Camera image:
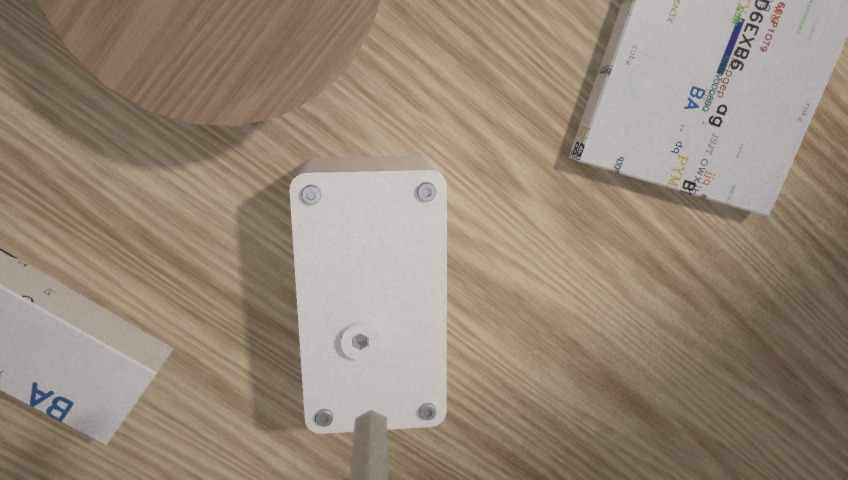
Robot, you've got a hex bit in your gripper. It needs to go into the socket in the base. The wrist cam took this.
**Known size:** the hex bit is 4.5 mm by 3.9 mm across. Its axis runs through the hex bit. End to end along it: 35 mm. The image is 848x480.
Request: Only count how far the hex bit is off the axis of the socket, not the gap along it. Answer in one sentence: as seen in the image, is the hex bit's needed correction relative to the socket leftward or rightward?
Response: Its needed correction is leftward.
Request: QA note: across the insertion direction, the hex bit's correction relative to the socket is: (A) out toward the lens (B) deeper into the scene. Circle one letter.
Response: B
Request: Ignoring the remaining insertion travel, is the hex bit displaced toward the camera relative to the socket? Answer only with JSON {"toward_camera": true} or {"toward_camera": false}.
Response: {"toward_camera": true}
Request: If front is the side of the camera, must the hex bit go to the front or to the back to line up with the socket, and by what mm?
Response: To the back, 29.3 mm.
